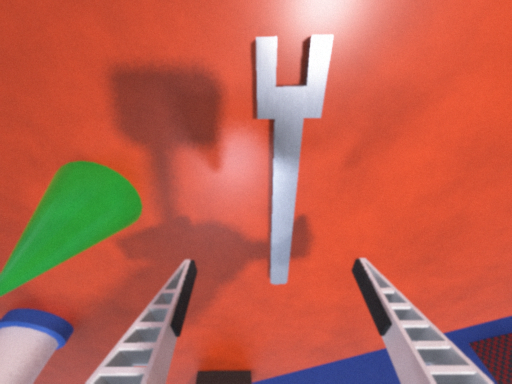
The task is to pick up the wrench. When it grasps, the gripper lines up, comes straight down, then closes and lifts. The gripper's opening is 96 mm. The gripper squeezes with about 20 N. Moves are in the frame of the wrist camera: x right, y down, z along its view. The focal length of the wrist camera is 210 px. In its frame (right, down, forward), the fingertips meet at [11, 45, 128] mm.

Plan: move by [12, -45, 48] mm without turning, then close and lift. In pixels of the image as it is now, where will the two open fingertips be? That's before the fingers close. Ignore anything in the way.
[226, 192] and [340, 191]

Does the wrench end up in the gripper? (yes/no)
yes

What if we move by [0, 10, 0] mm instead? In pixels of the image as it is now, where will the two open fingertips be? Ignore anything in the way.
[196, 281] and [353, 280]

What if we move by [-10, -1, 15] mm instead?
[188, 256] and [328, 255]

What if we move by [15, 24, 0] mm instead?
[220, 304] and [377, 303]

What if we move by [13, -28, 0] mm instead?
[217, 219] and [374, 217]

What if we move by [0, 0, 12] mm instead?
[201, 259] and [344, 257]

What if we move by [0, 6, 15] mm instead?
[202, 267] and [342, 265]

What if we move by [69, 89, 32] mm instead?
[298, 366] and [424, 366]

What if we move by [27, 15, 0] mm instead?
[240, 290] and [397, 289]
